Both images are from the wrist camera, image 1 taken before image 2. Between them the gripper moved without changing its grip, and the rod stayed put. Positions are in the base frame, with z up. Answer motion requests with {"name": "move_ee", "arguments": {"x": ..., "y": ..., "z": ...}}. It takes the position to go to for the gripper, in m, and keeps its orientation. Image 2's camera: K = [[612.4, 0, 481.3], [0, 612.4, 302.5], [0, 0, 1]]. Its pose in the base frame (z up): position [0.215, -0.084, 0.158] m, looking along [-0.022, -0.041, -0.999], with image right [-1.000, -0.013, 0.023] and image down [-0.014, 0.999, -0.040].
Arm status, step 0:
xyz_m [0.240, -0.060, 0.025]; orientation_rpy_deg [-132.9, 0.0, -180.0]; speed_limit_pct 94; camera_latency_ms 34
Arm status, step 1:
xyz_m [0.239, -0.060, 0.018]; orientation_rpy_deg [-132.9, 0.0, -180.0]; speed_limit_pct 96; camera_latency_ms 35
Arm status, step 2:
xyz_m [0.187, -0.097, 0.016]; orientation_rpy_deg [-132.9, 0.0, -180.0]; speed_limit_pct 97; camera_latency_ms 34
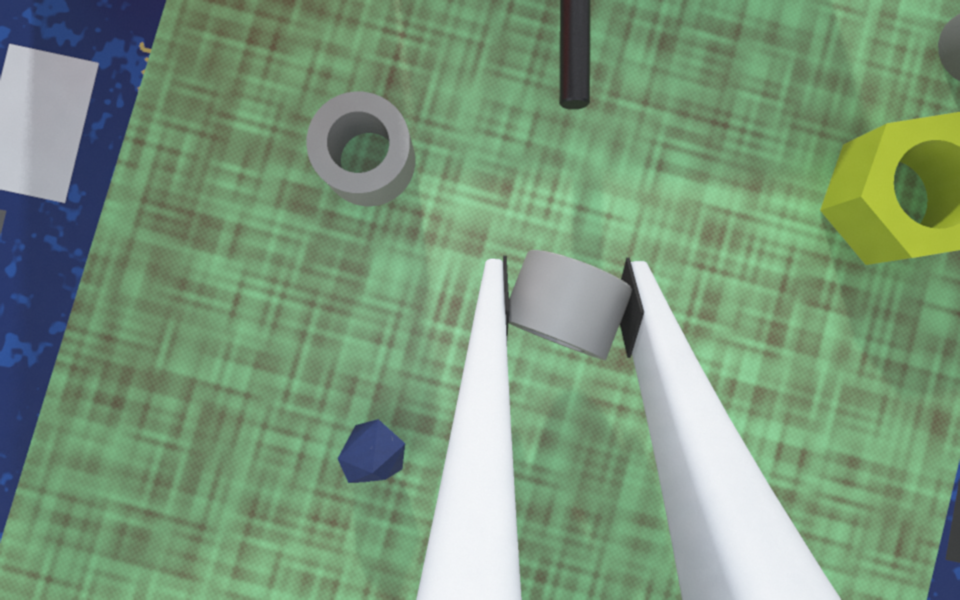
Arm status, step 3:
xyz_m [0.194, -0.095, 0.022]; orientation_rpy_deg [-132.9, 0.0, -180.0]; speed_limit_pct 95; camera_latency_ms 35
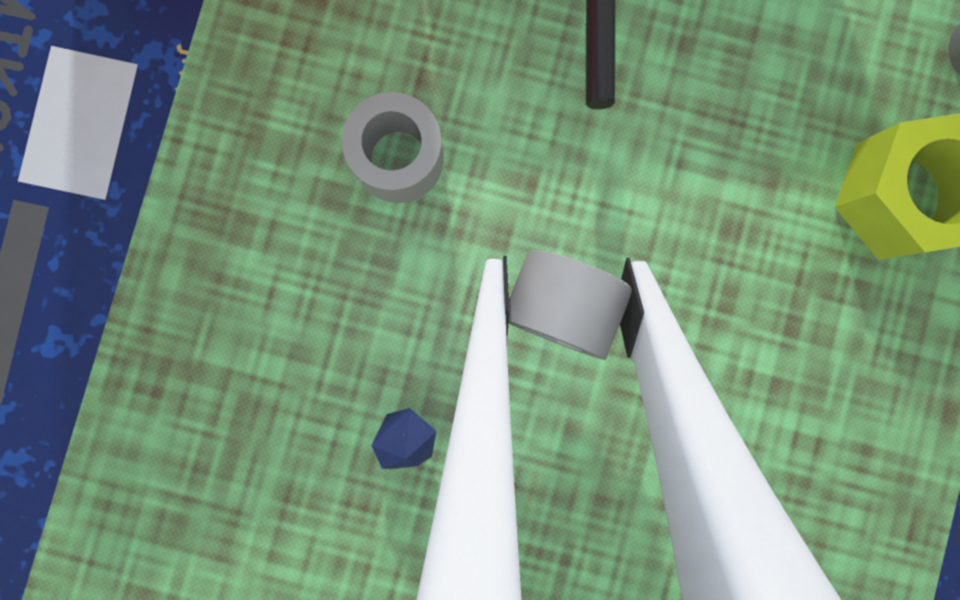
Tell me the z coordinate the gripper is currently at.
0.022 m

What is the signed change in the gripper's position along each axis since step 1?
[-0.045, -0.035, 0.004]

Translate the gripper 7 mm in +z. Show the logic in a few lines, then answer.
Now at [0.194, -0.095, 0.022]
Move by [0.000, 0.000, 0.007]
x: 0.194 + 0.000 = 0.194
y: -0.095 + 0.000 = -0.095
z: 0.022 + 0.007 = 0.029
Answer: {"name": "move_ee", "arguments": {"x": 0.194, "y": -0.095, "z": 0.029}}
